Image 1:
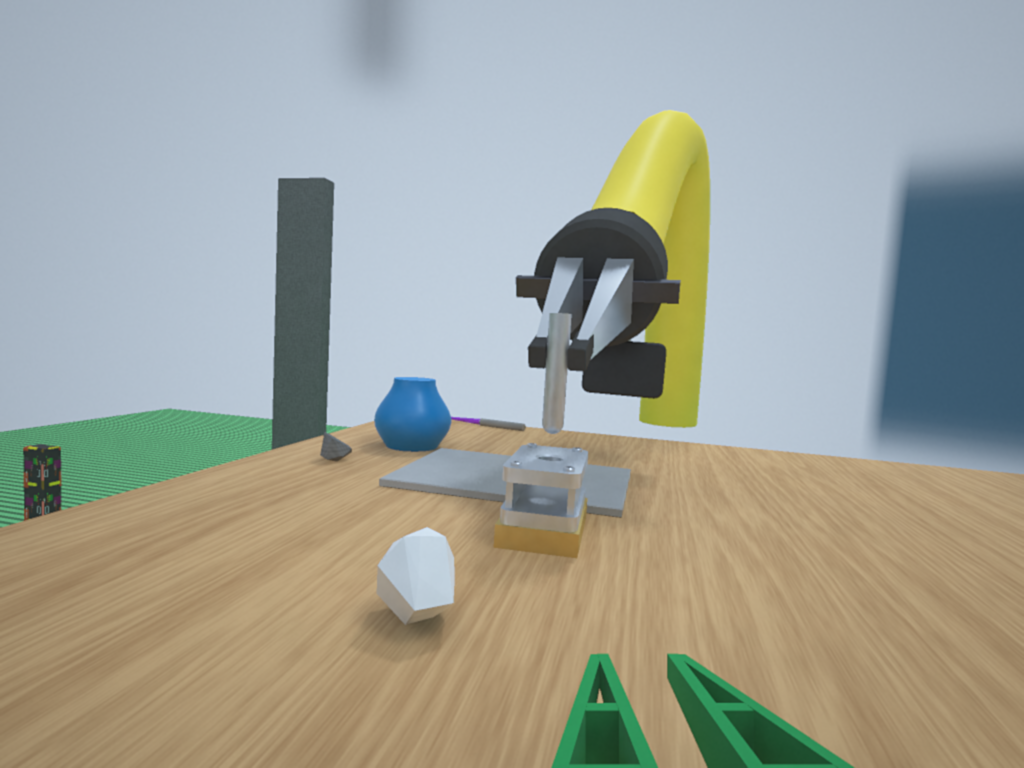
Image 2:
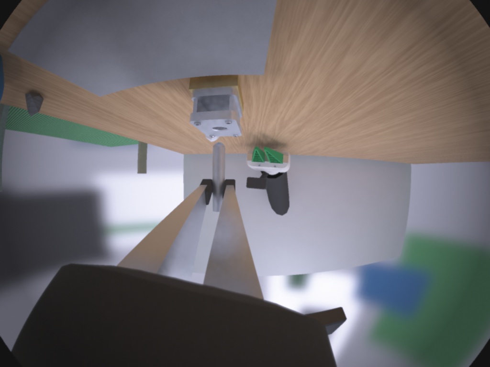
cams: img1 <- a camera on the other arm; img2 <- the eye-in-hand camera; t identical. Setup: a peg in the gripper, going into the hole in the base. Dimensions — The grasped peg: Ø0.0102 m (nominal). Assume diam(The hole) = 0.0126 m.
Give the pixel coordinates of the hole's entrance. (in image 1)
(550, 457)
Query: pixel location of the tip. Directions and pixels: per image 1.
(552, 433)
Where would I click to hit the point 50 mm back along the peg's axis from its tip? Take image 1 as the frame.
(559, 326)
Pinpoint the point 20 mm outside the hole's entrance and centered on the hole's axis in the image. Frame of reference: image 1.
(553, 415)
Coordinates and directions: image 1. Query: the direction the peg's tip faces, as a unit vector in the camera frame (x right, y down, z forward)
[-0.06, 0.99, 0.09]
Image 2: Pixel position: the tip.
(219, 142)
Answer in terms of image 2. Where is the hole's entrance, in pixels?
(219, 129)
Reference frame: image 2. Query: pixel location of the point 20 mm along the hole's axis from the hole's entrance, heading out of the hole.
(219, 152)
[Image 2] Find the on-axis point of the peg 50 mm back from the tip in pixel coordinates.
(218, 203)
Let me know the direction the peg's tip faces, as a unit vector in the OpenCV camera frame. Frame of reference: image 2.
[0.01, -1.00, -0.05]
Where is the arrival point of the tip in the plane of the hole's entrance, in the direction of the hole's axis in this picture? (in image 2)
(219, 129)
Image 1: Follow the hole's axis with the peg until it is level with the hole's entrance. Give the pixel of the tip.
(550, 457)
